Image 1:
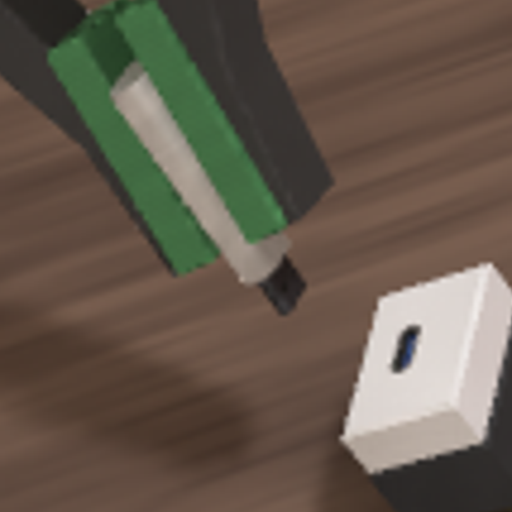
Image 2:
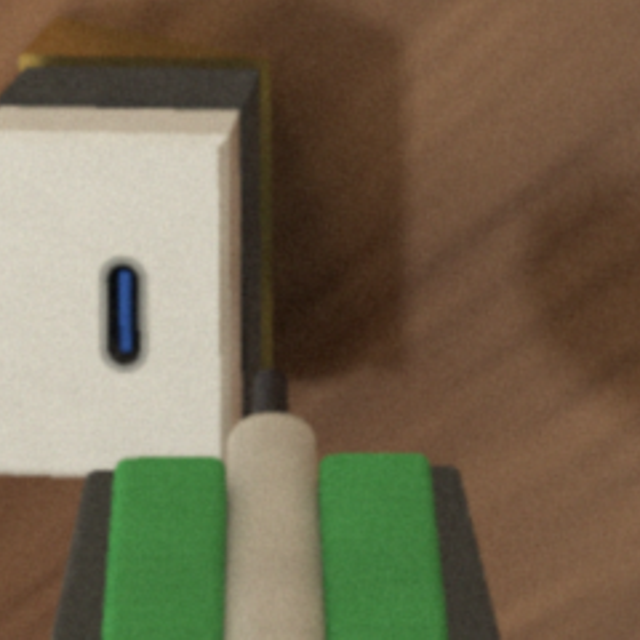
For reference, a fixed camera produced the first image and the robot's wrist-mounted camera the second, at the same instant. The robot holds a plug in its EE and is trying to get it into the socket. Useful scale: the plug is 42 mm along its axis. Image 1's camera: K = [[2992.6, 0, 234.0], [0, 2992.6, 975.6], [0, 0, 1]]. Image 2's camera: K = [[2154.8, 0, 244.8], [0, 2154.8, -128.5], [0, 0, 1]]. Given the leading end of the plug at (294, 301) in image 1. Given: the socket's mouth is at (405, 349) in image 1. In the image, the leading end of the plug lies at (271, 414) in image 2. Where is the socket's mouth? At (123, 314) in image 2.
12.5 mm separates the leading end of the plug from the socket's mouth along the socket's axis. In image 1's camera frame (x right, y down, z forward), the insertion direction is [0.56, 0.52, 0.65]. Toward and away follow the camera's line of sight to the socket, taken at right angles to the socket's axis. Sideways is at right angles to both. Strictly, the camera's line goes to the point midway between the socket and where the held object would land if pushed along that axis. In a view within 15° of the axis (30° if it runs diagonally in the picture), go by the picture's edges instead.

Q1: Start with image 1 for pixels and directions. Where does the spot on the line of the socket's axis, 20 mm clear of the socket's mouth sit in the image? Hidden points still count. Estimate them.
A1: (334, 258)
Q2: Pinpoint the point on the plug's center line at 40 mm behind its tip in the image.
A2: (139, 83)
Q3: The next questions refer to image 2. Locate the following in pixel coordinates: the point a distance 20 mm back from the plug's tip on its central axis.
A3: (274, 591)
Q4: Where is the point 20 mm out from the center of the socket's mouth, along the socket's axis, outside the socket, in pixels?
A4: (80, 407)
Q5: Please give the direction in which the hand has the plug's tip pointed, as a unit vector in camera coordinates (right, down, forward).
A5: [0.00, -0.34, 0.94]
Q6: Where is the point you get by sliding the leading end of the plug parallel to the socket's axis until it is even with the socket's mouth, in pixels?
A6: (284, 355)
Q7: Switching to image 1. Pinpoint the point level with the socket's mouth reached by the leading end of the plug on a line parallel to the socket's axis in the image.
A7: (338, 355)
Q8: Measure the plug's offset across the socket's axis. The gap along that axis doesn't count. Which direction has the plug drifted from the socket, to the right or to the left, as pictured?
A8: It has drifted to the left.
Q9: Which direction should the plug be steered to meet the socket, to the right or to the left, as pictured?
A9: It should be steered to the right.
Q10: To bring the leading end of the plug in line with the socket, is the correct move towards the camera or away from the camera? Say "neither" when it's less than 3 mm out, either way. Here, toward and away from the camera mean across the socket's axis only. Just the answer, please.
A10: Towards
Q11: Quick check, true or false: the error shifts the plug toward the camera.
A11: False
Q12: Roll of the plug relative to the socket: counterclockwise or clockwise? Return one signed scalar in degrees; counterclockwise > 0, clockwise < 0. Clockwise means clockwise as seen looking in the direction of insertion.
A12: 0
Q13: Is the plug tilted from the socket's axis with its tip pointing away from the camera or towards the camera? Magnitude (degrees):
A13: Towards, 13°
